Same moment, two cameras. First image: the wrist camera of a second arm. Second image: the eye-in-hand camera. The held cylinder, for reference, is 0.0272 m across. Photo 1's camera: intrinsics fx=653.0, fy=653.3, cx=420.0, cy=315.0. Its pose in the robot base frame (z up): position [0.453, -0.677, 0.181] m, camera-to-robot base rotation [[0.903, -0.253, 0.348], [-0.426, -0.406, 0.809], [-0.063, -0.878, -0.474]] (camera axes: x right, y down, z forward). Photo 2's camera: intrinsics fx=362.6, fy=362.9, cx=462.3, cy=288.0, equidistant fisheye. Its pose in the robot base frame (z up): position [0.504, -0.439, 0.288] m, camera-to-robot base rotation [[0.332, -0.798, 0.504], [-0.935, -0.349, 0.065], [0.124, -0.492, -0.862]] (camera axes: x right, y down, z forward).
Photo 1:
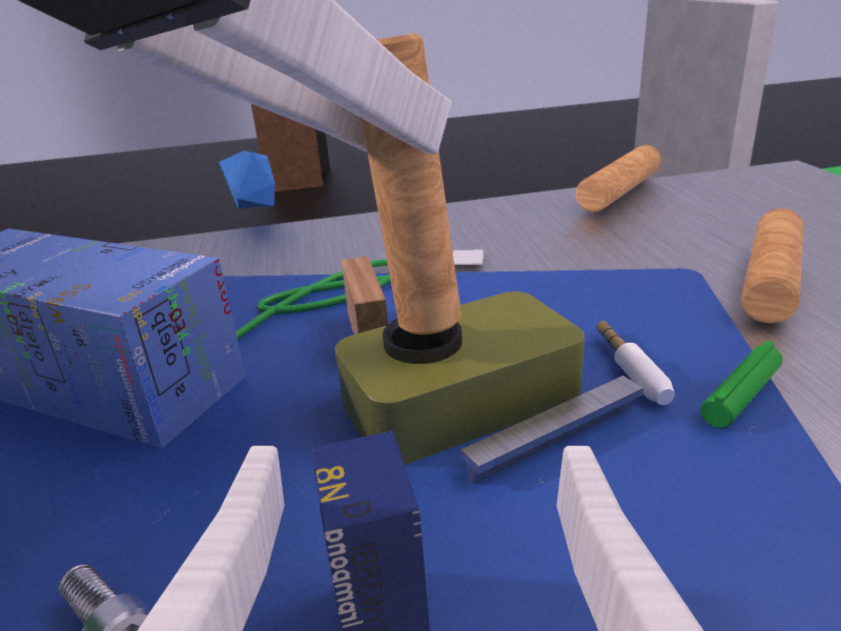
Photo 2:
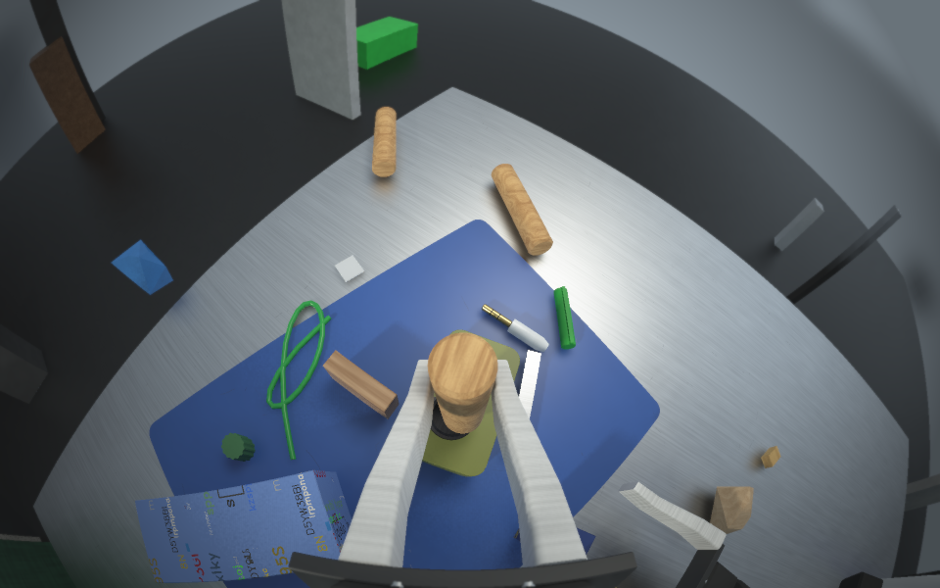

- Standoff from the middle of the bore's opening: 7.1 mm
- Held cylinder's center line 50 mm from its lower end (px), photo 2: (462, 398)
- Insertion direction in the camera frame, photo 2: [-0.12, 0.49, 0.86]
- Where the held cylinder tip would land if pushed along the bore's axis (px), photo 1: (431, 336)
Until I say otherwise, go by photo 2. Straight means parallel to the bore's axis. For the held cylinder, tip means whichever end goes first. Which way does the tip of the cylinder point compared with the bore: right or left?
Right
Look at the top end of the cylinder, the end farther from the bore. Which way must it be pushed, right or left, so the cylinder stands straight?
Right
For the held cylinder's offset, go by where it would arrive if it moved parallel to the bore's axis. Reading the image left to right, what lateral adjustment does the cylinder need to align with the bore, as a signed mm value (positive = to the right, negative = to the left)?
-6.5 mm
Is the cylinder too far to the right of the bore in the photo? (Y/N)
Y
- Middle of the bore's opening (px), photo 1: (422, 331)
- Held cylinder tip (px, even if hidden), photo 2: (462, 414)
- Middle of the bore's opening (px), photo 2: (452, 414)
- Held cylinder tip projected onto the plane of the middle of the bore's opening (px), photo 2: (461, 415)
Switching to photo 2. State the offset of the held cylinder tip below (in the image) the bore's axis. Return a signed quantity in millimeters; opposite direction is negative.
0.7
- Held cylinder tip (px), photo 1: (430, 322)
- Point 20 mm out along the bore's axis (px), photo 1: (419, 290)
